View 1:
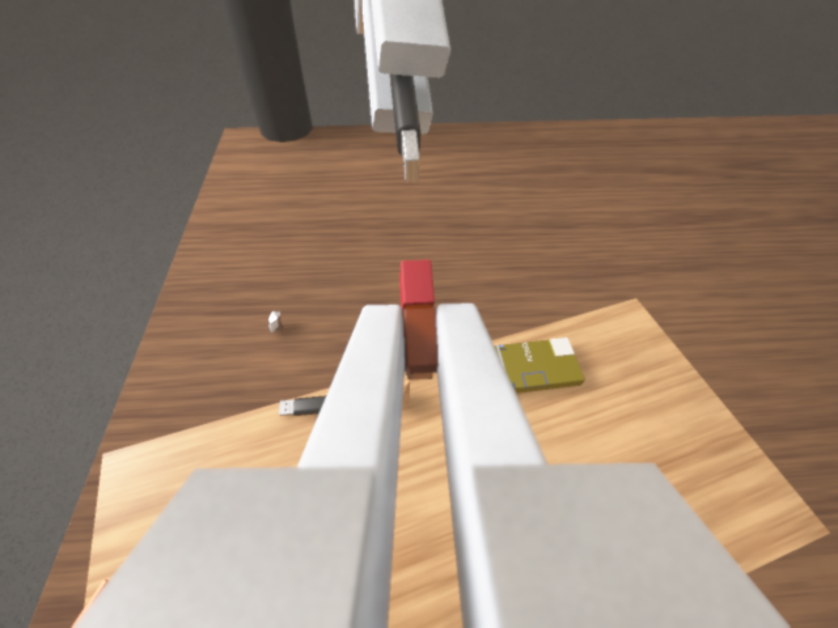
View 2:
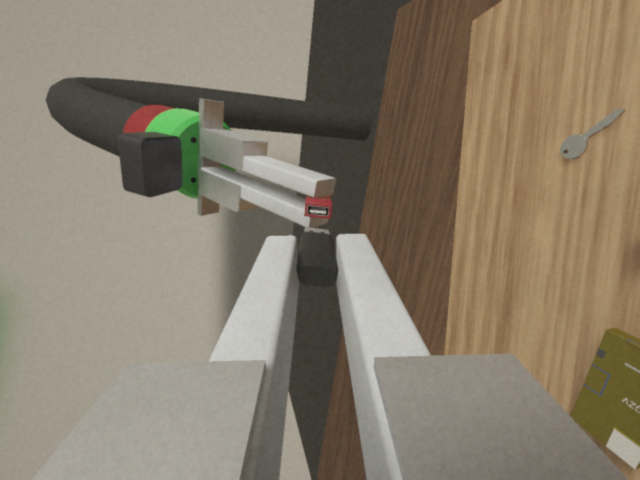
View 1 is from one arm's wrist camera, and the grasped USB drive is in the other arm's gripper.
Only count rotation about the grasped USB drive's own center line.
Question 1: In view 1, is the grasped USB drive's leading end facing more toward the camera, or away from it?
toward

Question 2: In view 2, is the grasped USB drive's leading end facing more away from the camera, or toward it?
away

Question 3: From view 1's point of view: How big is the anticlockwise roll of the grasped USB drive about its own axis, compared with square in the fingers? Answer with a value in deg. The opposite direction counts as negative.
9.1
